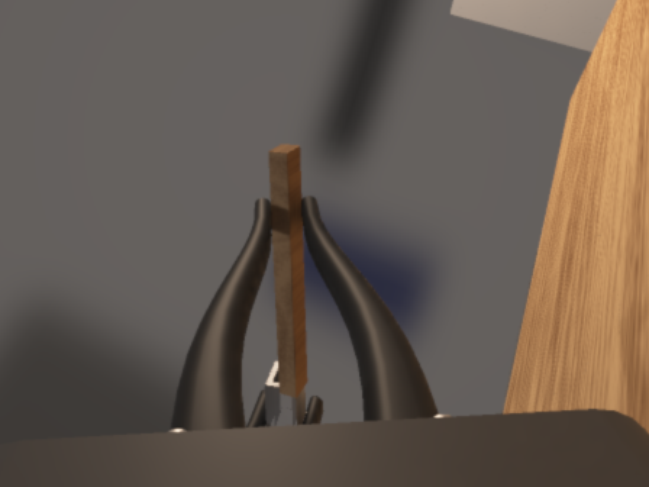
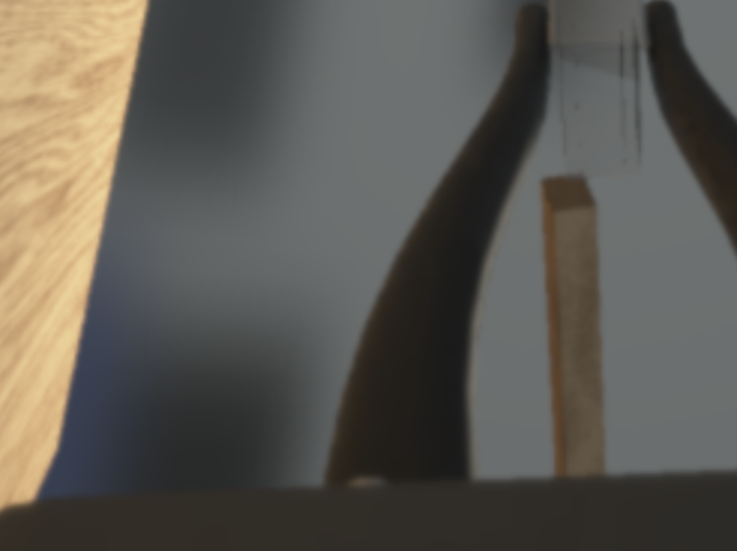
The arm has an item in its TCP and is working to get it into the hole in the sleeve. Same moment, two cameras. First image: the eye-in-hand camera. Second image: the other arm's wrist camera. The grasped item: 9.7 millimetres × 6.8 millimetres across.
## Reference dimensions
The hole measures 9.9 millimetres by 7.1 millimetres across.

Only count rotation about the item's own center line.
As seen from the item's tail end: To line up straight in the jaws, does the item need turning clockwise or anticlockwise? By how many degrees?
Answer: Anticlockwise, 28°
